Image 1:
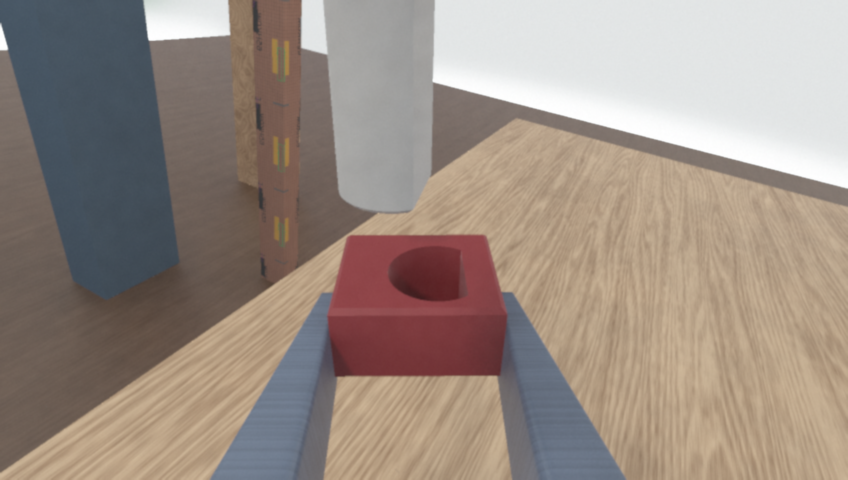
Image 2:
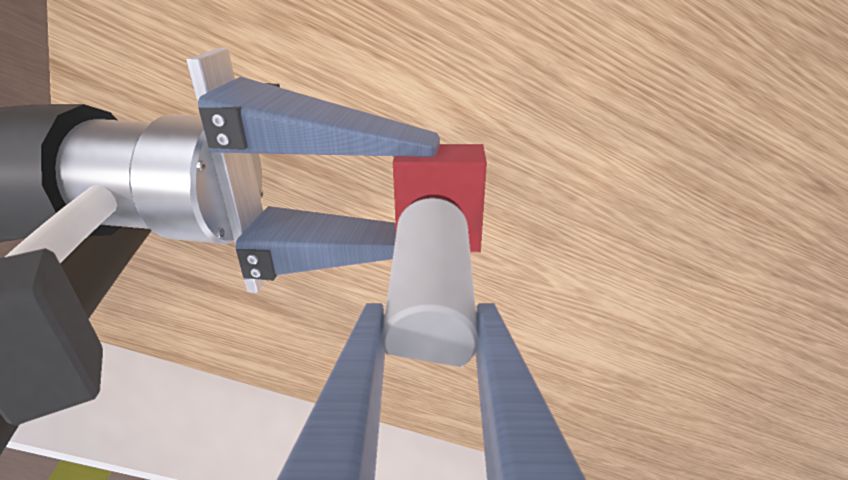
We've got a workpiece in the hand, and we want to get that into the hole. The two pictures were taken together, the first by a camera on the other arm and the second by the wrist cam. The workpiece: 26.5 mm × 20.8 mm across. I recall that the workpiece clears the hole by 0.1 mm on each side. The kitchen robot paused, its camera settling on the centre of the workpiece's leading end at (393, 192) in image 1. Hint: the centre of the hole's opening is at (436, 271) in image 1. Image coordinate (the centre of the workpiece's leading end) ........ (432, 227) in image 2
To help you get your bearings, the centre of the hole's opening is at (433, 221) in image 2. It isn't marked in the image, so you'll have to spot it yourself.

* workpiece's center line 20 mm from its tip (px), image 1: (391, 111)
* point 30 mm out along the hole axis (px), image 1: (438, 168)
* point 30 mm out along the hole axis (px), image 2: (432, 261)
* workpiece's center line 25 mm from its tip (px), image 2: (431, 266)
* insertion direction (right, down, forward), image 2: [0.05, -0.53, 0.85]
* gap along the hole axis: 23.9 mm
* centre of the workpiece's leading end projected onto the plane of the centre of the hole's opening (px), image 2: (433, 198)
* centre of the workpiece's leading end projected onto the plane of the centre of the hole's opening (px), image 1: (395, 271)
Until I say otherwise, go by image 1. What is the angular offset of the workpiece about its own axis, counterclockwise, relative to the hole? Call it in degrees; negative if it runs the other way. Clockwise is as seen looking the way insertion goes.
-12.4
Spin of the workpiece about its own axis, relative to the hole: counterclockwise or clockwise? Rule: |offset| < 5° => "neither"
clockwise
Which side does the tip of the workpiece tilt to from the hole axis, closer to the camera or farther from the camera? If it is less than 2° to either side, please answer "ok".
ok
